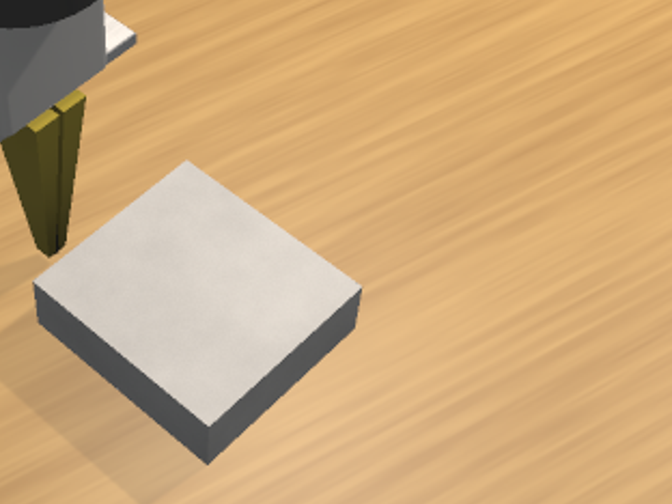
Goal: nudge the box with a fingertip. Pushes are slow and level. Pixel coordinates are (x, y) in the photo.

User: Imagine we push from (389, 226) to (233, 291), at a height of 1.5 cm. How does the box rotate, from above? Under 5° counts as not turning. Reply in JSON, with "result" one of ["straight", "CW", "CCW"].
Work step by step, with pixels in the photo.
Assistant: In the photo, it goes mostly left.
The center of mass is at (196, 305).
The push's line passes through the center of mass.
Pushing left, through the center of mass, slides it with almost no turn.
Answer: {"result": "straight"}
